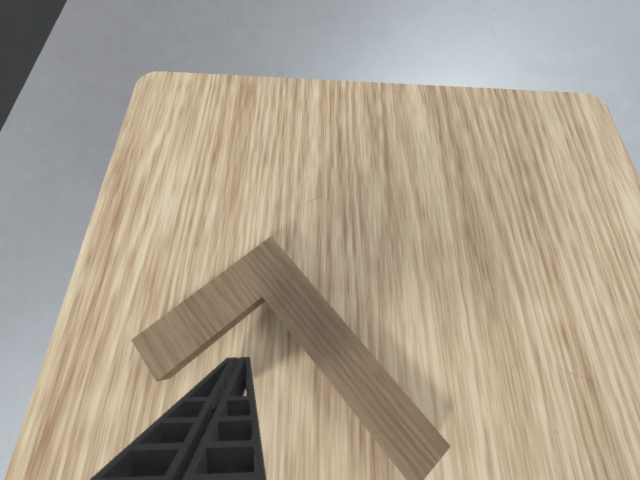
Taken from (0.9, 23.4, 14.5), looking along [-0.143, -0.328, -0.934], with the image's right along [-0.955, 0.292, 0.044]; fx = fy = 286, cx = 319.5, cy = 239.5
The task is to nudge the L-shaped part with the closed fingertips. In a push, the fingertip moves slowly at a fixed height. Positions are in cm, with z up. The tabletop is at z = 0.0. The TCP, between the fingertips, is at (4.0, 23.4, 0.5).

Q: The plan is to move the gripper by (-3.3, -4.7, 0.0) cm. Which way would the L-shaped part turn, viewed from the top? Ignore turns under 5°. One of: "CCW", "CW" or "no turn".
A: CW

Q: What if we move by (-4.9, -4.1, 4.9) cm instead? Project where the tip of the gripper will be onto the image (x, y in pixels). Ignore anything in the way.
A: (324, 213)

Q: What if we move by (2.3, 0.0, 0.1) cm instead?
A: (184, 388)
